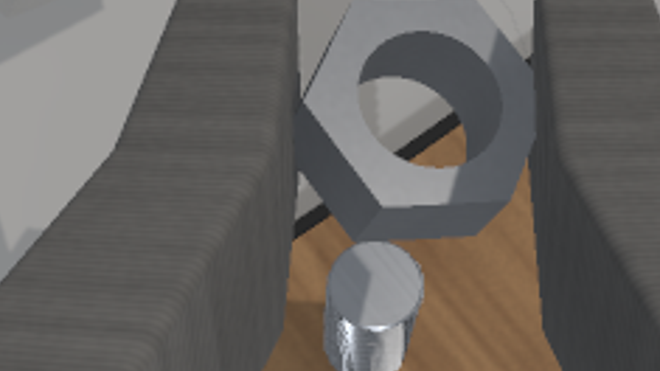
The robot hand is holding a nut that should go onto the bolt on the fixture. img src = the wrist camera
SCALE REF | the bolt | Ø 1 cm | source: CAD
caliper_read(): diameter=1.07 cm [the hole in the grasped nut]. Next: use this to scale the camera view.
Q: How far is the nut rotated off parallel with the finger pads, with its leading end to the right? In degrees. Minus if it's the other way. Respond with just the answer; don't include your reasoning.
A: -15.6
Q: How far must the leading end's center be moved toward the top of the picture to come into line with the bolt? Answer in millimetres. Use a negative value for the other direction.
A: -0.3
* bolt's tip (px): (375, 284)
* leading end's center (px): (399, 141)
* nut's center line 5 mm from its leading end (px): (417, 116)
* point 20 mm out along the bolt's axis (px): (384, 230)
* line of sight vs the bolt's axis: 14.2°
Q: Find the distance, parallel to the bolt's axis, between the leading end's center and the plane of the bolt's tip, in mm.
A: Unclear when looking along the axis: about 30 to 47 mm. A side view would settle it.
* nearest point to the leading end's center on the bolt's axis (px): (399, 144)
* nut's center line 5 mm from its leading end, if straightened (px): (402, 118)
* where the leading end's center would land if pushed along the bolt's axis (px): (375, 281)
